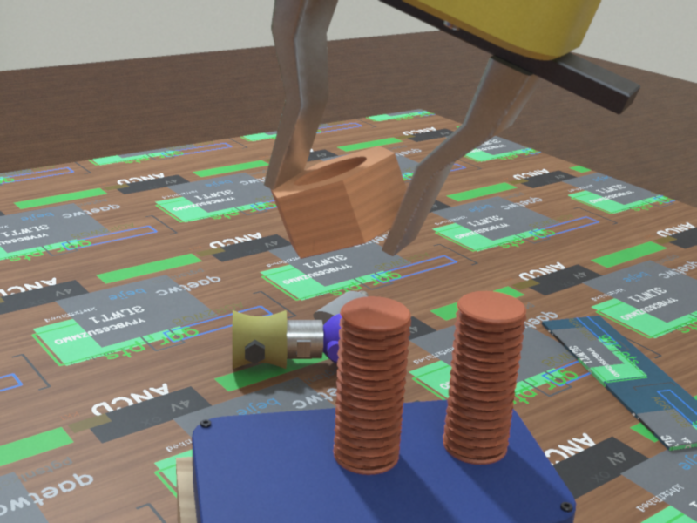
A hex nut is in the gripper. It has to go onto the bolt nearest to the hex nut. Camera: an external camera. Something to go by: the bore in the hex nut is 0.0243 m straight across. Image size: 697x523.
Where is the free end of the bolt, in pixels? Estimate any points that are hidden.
(376, 311)

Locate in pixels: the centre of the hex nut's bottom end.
(351, 230)

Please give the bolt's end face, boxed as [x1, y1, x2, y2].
[343, 296, 408, 326]

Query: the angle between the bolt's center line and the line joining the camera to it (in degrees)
63

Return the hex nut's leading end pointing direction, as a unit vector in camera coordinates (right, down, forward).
[0.33, 0.91, 0.27]

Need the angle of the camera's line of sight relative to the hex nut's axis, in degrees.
76

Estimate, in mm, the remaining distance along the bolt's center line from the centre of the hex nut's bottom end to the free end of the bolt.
27.1 mm

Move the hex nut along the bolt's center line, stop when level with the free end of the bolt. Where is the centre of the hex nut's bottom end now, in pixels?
(347, 305)

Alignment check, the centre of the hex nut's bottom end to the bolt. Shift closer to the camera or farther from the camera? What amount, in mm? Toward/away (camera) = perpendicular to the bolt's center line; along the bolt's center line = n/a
2.5 mm closer

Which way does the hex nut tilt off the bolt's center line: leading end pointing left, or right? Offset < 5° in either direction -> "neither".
right

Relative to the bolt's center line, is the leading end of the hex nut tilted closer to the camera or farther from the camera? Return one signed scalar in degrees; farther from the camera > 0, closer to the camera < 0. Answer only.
-7

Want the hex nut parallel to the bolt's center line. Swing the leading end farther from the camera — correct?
yes

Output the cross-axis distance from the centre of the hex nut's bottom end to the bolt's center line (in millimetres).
9.8
